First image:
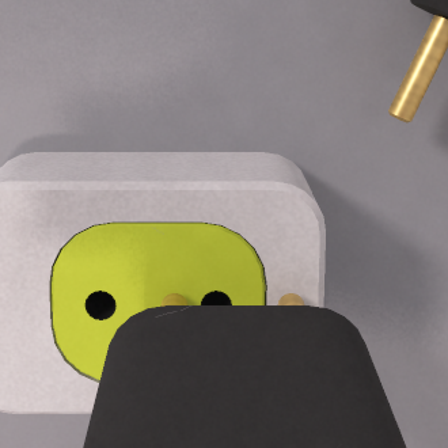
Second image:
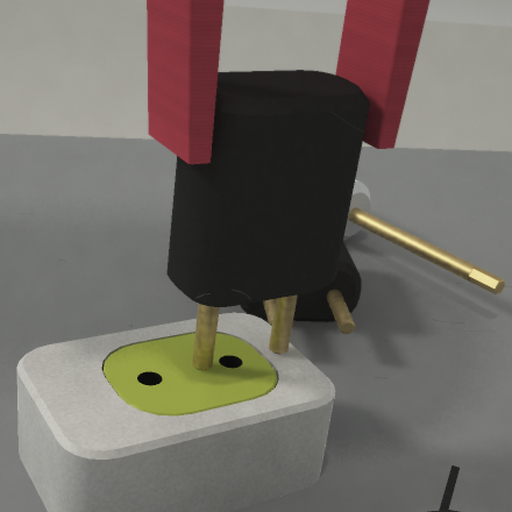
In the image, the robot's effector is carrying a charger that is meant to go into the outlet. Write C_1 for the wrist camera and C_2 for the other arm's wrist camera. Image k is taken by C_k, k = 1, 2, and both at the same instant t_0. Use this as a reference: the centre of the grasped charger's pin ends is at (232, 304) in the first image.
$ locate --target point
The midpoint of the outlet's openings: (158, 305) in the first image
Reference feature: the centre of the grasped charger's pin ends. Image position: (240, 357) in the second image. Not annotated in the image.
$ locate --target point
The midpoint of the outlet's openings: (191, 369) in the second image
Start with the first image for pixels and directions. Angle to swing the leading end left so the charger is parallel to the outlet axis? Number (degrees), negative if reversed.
0
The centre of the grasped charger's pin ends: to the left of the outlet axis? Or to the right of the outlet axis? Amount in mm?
12.2 mm right
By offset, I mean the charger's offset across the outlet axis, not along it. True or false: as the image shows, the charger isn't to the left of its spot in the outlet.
True
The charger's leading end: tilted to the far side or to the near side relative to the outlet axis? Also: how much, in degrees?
2 degrees to the near side
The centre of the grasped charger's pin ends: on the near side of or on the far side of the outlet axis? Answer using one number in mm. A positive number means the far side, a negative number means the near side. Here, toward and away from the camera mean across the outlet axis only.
-0.8
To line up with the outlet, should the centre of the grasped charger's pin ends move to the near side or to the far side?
far side
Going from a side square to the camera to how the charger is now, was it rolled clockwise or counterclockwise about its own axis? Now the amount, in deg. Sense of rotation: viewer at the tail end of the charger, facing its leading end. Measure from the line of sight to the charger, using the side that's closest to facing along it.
4 degrees clockwise
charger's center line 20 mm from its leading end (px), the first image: (236, 368)
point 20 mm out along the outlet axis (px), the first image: (149, 364)
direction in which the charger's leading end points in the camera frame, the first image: [0.00, -0.22, 0.97]
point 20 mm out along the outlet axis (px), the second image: (198, 285)
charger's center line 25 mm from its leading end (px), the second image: (255, 255)
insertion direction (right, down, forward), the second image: [-0.10, 0.88, 0.47]
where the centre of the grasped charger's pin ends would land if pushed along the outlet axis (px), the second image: (240, 358)
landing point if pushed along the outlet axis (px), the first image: (232, 303)
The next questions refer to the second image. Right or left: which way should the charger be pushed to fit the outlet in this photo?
It should be pushed to the left.
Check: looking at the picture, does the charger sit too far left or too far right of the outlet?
Too far right
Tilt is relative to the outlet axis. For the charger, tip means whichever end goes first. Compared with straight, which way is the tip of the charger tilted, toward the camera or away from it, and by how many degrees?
Away from the camera, 2°
